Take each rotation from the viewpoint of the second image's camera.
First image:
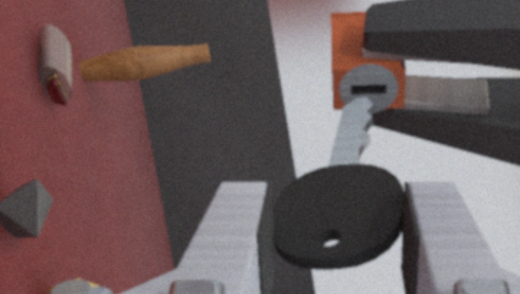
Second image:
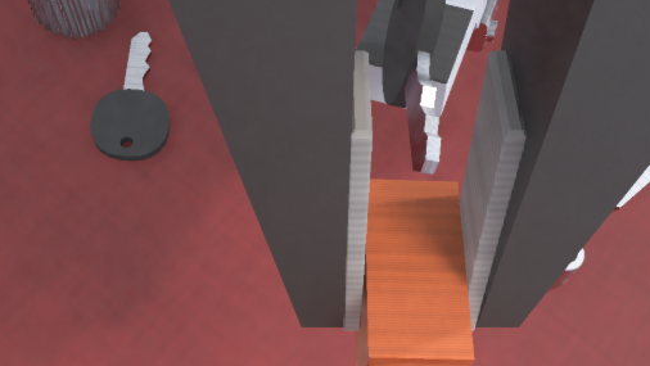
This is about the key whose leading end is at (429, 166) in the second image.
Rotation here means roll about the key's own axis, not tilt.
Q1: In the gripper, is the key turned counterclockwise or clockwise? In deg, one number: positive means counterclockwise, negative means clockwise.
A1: -12
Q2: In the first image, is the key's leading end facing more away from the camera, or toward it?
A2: away
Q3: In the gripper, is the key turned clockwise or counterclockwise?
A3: clockwise
